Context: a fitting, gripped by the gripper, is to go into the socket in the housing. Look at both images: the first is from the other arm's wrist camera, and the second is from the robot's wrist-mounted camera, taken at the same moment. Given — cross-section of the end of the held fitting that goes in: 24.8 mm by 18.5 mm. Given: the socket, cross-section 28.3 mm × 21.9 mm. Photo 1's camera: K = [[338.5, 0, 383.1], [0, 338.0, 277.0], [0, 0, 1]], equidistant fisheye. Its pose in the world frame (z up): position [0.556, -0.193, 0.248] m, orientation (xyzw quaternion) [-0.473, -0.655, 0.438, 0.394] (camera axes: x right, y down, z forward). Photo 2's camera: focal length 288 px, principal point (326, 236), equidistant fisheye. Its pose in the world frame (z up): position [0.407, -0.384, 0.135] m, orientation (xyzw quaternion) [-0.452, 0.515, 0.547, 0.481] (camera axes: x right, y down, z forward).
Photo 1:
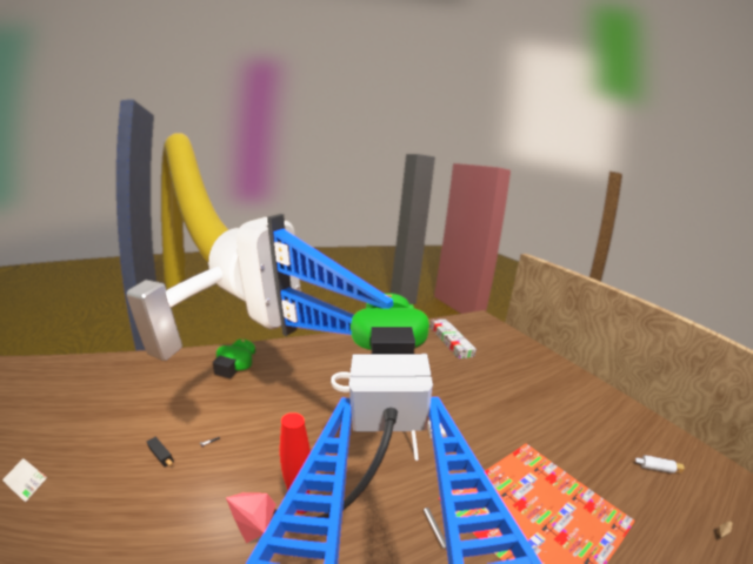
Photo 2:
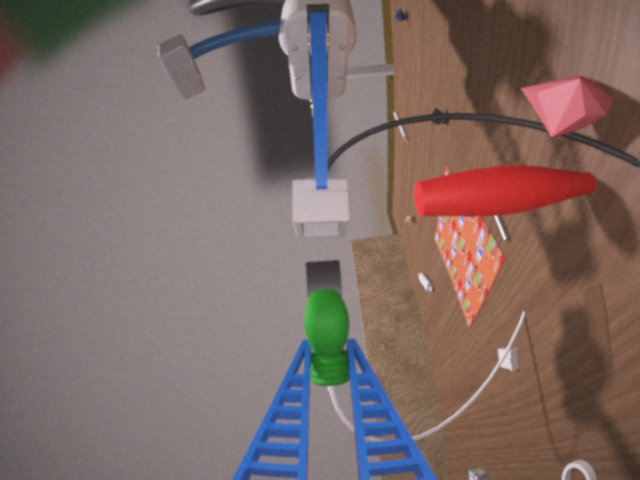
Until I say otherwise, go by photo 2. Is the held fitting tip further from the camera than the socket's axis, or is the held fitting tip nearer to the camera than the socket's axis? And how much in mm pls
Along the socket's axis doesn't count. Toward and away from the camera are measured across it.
Further, 2.3 mm
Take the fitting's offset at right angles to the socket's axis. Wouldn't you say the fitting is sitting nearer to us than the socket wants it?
No
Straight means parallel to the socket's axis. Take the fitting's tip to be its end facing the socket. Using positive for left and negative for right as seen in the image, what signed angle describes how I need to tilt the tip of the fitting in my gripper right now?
-2°
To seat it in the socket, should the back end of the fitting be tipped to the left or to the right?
left
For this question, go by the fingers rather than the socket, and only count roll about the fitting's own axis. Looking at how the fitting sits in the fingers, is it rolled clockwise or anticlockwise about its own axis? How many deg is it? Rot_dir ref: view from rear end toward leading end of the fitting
Anticlockwise, 1 degree
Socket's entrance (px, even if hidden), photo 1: (389, 377)
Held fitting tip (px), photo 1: (393, 356)
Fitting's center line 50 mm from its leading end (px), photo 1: (388, 316)
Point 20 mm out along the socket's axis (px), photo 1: (389, 355)
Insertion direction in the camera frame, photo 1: [0.00, 0.38, -0.92]
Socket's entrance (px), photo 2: (320, 230)
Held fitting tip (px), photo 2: (323, 264)
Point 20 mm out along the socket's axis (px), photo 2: (321, 264)
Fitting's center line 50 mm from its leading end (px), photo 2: (328, 351)
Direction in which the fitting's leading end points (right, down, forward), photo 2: [-0.07, -0.96, 0.28]
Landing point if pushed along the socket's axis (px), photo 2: (322, 231)
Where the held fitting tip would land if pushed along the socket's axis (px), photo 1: (394, 378)
